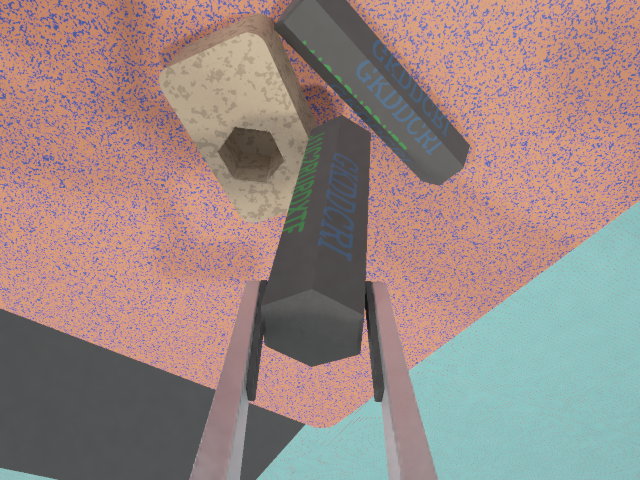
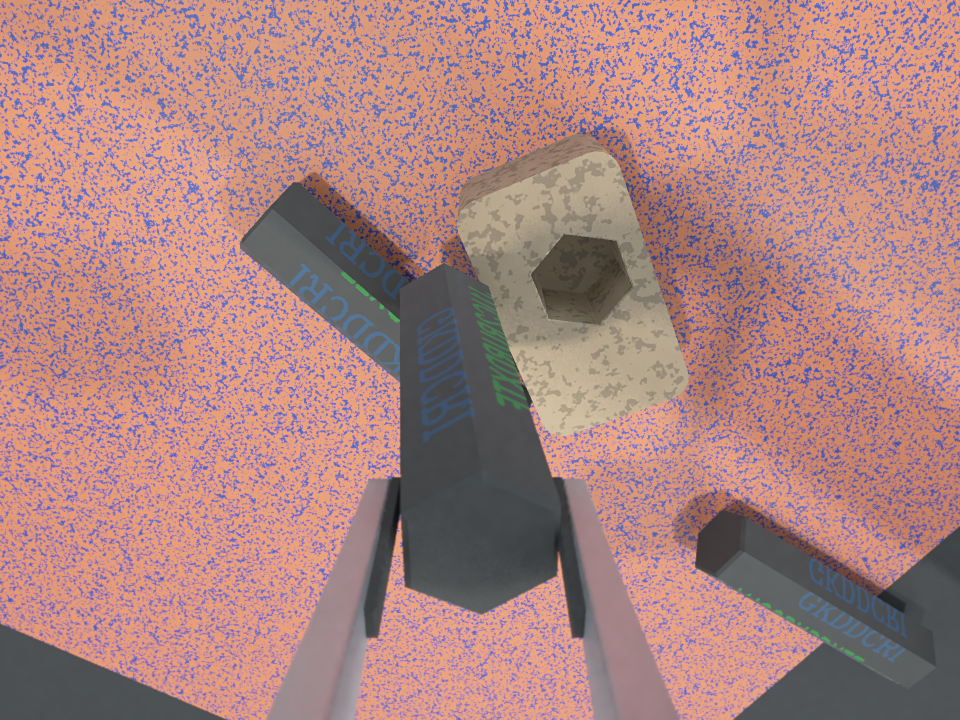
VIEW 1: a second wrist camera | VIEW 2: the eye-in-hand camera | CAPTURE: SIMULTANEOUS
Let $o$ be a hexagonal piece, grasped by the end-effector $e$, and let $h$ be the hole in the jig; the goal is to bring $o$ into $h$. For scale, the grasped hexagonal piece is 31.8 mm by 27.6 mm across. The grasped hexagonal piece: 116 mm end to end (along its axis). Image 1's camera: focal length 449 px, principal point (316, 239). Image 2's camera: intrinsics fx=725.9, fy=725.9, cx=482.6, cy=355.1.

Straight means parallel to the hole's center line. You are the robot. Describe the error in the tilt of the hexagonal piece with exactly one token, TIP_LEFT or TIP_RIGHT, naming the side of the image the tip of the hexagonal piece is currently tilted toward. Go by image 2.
TIP_LEFT
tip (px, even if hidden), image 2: (444, 309)

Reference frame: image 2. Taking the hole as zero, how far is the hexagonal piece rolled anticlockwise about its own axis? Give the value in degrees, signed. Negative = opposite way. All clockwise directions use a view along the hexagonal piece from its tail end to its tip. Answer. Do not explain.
-23

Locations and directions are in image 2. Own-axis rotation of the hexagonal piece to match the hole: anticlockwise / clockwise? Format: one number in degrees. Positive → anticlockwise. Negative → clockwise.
23

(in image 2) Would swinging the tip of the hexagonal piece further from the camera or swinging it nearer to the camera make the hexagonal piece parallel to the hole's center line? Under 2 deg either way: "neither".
neither
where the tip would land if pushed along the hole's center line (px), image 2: (445, 305)
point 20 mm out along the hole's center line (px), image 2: (590, 303)
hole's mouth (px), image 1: (251, 156)
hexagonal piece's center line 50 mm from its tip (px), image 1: (331, 203)

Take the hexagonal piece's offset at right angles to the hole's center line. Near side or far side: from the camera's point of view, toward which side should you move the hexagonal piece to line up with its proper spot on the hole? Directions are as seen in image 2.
Near side

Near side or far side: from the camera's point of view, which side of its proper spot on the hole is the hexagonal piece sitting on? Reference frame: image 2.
Far side
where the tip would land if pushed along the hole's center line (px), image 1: (340, 142)
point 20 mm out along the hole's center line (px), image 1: (245, 177)
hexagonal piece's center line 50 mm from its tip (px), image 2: (455, 380)
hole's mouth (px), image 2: (581, 281)
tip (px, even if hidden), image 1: (340, 145)
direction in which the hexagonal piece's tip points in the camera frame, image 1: [0.11, -0.61, 0.79]

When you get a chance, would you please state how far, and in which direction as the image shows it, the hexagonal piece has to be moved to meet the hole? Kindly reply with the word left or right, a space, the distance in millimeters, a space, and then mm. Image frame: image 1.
left 42.3 mm

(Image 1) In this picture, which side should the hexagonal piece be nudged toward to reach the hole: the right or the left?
It should be nudged toward the left.

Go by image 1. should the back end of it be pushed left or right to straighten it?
right

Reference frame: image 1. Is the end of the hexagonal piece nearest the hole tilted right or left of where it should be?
right
